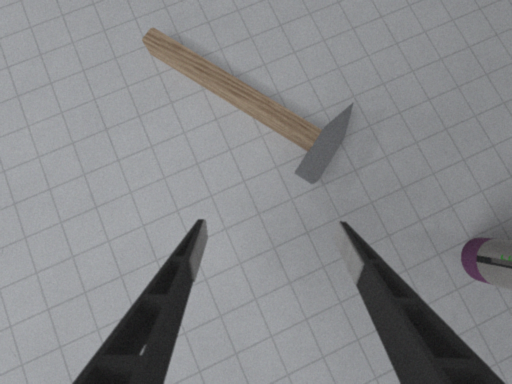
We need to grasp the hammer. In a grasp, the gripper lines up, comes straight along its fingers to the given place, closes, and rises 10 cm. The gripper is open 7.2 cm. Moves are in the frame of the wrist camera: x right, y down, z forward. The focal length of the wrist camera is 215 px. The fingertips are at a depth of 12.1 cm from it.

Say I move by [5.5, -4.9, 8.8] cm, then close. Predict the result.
It's held firmly, and lifts cleanly.

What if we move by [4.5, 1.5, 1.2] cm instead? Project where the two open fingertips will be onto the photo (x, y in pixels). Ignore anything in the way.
[284, 249] and [401, 250]

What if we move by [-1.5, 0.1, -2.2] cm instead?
[164, 240] and [320, 242]

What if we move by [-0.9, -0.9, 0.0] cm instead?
[191, 213] and [319, 214]

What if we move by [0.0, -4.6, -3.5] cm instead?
[187, 129] and [367, 132]

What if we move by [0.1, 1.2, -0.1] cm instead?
[208, 250] and [337, 252]

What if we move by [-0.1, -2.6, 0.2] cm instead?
[205, 182] and [332, 185]
